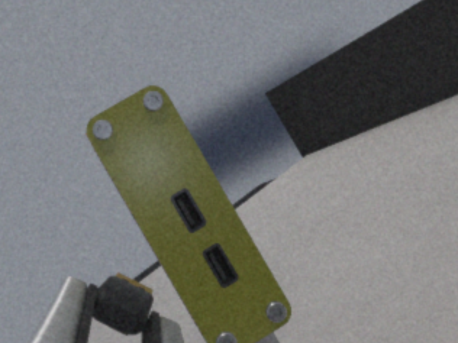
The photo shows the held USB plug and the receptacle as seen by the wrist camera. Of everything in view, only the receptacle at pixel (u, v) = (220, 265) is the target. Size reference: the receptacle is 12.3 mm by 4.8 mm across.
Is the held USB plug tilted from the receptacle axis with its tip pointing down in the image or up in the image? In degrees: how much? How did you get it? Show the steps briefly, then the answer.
Tip at (132, 287)
30 mm back along its center line: (117, 312)
If it were straight, that would be at (135, 314)
The difference has a component of 1.6 px up in the image
At about 4.2 px/mm, that's 1.6 / 4.2 = 0.4 mm
Its rear end leans asin(0.4 / 30) = 1° that way, so its tip points down in the image
Final answer: 1° down
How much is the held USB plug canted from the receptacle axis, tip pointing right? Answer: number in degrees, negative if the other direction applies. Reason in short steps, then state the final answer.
Tip at (132, 287)
30 mm back along its center line: (117, 312)
If it were straight, that would be at (135, 314)
The difference has a component of 17.8 px left
At about 4.16 px/mm, that's 17.8 / 4.16 = 4.3 mm
Its rear end leans asin(4.3 / 30) = 8° that way, so its tip points right
Final answer: 8
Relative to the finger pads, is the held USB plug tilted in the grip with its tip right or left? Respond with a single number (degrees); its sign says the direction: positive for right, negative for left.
12
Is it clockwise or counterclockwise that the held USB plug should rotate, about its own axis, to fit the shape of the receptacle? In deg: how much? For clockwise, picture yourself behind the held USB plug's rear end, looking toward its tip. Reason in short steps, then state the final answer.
Across its tip, its midline runs from (114, 278) to (150, 296)
Matched to the receptacle, that would run from (122, 269) to (142, 305)
So it's rolled about 35° counterclockwise
Final answer: 35° clockwise
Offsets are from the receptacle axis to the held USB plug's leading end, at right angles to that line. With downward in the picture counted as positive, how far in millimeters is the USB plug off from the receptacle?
+4.1 mm
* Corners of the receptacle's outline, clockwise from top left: (204, 253), (217, 245), (236, 277), (223, 285)
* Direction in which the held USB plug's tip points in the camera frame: [0.10, 0.05, 0.99]
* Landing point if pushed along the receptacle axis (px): (131, 278)
